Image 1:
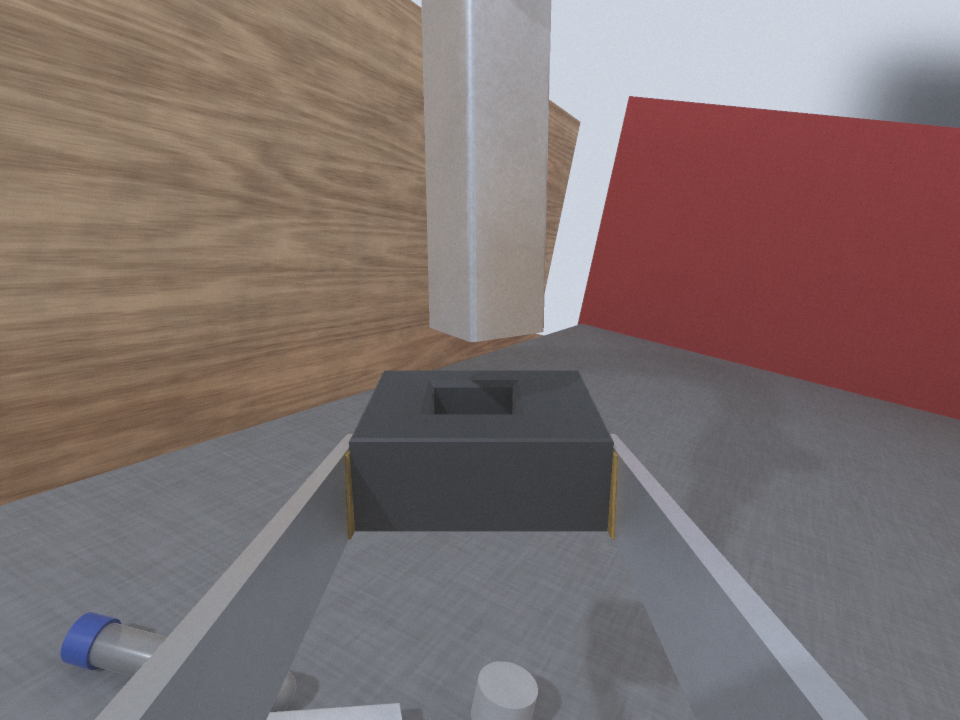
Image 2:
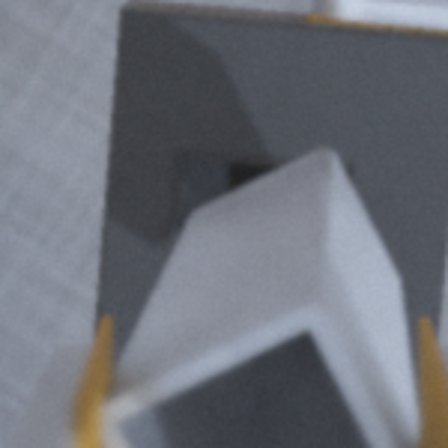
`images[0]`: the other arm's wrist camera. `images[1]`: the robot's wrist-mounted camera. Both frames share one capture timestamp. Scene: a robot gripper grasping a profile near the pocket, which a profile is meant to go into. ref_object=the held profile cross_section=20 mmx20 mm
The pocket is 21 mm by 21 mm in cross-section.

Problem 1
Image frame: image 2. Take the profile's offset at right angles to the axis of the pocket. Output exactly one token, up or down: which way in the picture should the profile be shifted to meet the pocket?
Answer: down

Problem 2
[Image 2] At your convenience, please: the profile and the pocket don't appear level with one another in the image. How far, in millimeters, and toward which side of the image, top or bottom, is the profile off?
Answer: Toward the top, 2.8 mm

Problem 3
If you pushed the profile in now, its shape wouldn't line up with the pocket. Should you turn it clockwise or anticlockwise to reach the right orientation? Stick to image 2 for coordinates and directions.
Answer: Turn it clockwise.

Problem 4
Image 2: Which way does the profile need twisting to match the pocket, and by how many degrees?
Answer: Clockwise, 32°

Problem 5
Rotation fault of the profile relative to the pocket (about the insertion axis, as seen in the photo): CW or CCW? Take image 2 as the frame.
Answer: CCW

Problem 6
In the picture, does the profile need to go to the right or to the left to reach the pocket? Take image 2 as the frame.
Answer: It needs to go to the left.

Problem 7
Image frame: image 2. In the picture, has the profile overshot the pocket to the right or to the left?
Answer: It has overshot to the right.

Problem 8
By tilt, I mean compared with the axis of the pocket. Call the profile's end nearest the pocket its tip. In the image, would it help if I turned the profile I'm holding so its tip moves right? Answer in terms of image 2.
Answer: No

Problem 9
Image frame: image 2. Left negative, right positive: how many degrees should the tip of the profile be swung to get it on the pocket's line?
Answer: -3°
